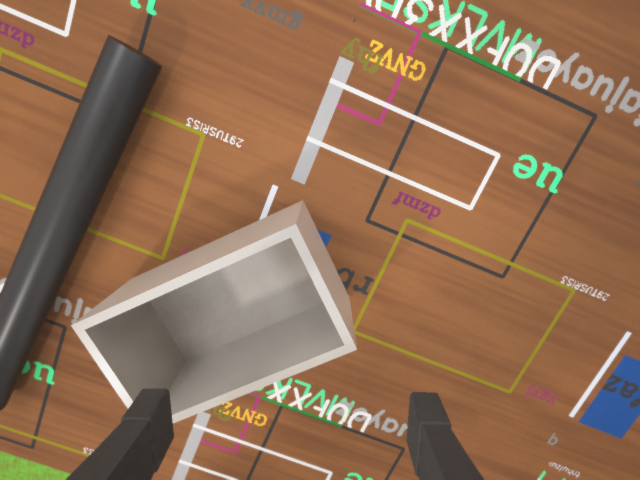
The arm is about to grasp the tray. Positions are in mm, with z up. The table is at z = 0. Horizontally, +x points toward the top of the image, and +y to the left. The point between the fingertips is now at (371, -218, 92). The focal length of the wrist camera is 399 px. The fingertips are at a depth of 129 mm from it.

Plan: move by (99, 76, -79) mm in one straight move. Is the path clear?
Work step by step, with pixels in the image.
Path of the gripper's tip: (289, 415) to (131, 107)
Height above the table: 92 mm to 13 mm
After 71 mm, a finger hits the tray at (300, 233).
Answer: No.
